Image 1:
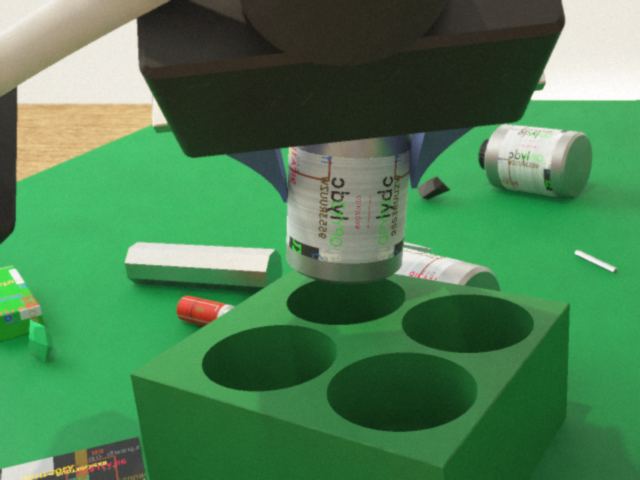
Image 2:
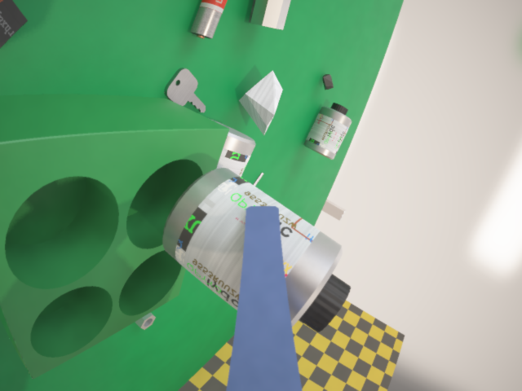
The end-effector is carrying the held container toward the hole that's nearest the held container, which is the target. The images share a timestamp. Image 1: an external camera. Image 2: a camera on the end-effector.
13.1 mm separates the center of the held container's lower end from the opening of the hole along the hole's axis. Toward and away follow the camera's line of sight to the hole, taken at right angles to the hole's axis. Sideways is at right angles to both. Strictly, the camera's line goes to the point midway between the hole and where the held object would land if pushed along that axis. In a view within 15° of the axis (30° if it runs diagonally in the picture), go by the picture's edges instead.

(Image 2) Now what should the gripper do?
Tilt the held container's back end 2° toward the top of the picture and 6° toward the viewer, pivoting on its leading end. Shift the held container 7.1 mm toward the bottom of the picture and 3.1 mm toward the viewer. Then guide it straight in.
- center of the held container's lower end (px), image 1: (344, 263)
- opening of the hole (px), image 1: (345, 298)
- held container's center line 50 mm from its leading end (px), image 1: (349, 150)
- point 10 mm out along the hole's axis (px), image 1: (344, 276)
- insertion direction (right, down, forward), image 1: [0.08, 0.93, 0.35]
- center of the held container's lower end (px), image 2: (197, 210)
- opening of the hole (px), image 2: (168, 206)
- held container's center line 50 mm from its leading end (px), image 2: (282, 273)
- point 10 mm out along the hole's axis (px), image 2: (181, 216)
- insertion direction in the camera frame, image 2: [-0.80, -0.48, 0.35]
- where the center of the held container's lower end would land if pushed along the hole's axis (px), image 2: (179, 197)
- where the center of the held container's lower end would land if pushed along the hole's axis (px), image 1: (346, 290)
